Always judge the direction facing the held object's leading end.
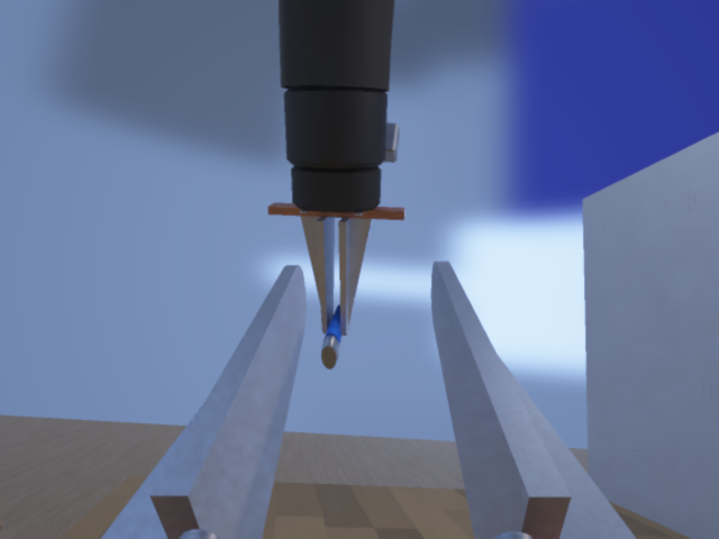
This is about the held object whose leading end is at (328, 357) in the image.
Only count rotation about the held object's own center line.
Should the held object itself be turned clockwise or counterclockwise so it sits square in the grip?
counterclockwise
